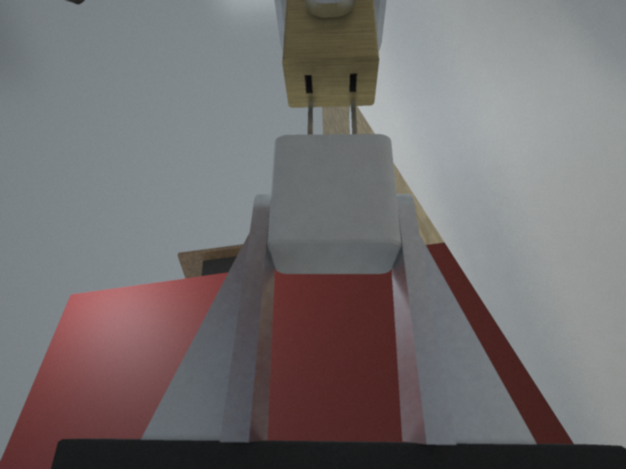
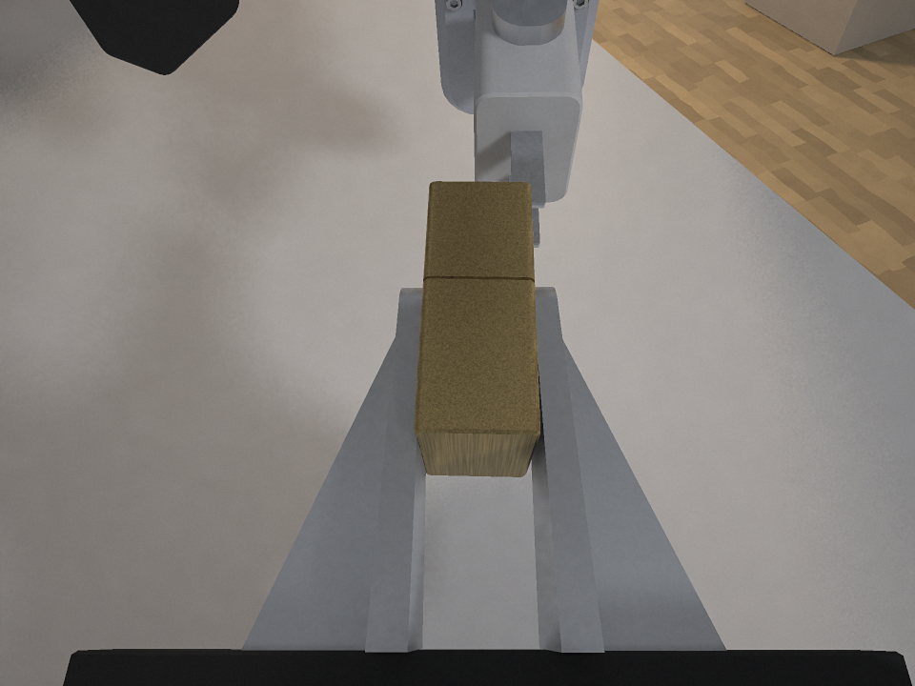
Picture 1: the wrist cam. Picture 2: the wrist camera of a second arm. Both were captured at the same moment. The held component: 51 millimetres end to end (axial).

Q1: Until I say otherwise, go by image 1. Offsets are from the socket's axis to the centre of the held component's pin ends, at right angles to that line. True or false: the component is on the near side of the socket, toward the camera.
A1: False
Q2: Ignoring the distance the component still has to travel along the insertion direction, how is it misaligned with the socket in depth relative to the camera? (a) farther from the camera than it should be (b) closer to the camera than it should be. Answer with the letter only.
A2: a
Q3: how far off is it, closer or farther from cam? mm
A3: farther, 9.3 mm
